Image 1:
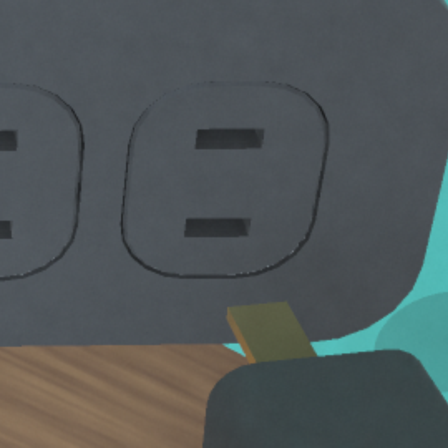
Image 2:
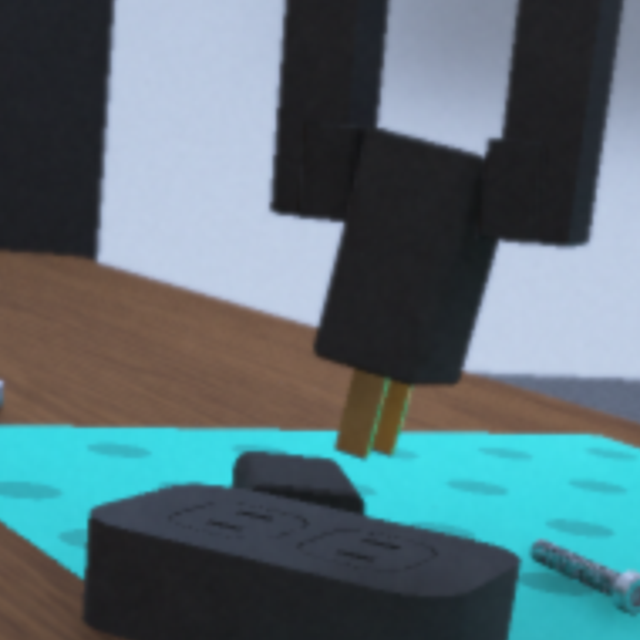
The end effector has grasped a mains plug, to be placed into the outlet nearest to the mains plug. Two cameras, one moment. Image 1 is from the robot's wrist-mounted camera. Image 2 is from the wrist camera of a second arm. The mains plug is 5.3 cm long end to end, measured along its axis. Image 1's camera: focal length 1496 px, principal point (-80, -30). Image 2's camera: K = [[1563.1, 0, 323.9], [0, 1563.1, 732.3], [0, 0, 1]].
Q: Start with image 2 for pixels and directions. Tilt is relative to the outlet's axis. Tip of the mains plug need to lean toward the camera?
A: No

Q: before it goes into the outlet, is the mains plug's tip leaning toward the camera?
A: yes

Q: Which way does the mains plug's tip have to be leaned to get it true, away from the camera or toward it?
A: Away

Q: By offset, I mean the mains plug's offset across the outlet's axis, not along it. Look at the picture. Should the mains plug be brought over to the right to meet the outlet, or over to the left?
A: right

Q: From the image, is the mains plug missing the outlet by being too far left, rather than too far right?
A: Yes

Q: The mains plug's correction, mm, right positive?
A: 3.1 mm

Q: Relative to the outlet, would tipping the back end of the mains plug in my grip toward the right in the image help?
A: No

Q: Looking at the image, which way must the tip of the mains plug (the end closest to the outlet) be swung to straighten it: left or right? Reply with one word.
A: right

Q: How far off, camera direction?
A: 7.1 mm too close to the camera.
